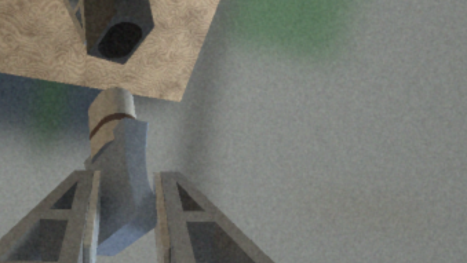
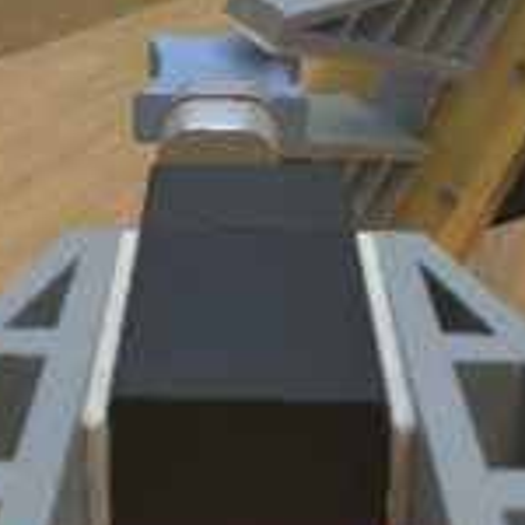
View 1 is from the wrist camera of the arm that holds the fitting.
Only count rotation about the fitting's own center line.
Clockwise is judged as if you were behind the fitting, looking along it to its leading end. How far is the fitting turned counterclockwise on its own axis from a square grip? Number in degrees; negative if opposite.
-28

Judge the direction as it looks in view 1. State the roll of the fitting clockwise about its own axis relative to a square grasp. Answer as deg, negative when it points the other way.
28
